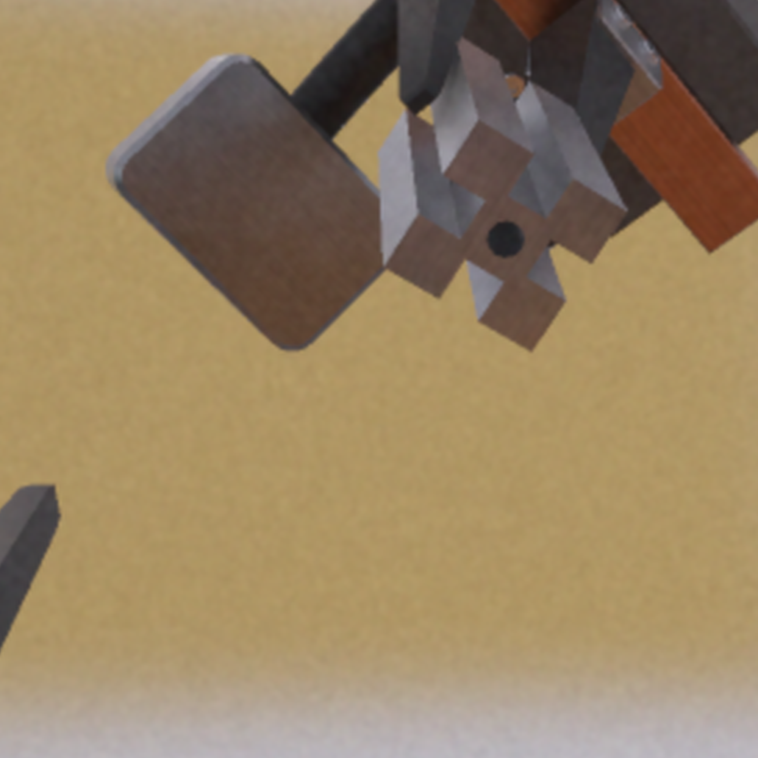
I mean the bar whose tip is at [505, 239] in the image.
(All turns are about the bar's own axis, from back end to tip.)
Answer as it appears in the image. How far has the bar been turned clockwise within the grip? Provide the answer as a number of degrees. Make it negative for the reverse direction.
-16.8

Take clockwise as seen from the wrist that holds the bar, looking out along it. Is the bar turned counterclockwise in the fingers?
no

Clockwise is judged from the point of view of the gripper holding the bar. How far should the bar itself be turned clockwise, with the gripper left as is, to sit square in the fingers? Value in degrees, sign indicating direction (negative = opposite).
-16.8

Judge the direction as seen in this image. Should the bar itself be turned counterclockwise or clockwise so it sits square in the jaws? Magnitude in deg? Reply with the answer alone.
16.8 degrees clockwise
